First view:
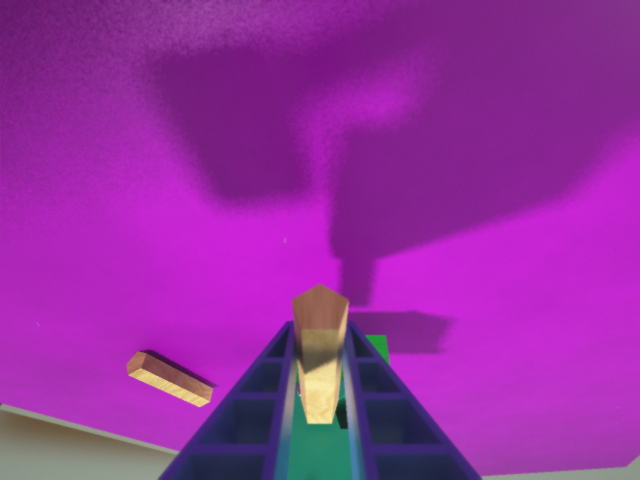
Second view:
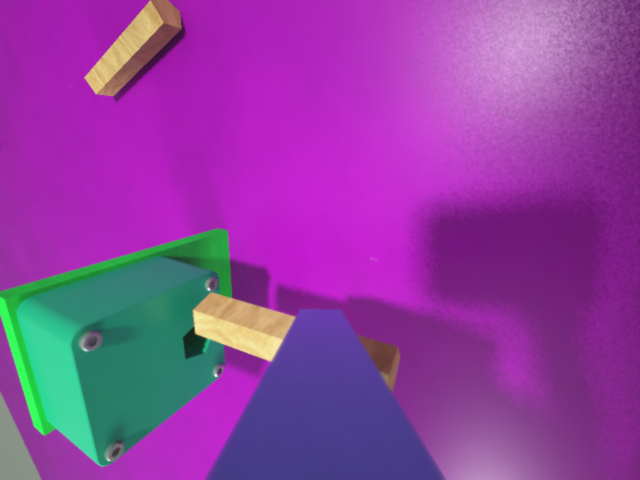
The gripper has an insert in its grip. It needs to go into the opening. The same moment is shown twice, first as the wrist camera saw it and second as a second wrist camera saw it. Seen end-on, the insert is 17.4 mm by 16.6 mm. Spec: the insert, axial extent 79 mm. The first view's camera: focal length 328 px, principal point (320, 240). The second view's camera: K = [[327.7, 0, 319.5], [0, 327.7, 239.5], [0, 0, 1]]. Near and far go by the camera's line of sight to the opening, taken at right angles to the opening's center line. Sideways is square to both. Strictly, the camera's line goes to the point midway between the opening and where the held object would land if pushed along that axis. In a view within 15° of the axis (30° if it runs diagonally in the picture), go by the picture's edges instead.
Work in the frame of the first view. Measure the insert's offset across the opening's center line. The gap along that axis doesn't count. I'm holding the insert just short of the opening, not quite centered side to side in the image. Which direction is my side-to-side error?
Leftward.
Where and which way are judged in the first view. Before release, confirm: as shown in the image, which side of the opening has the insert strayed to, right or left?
Left
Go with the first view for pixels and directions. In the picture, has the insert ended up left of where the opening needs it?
Yes
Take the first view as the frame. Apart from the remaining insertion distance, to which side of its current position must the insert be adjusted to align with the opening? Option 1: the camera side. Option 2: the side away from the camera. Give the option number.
2
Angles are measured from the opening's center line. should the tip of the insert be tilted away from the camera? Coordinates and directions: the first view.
yes
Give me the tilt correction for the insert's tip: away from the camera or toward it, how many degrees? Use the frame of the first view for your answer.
Away from the camera, 3°
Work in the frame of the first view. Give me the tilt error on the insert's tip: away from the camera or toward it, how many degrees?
Toward the camera, 3°
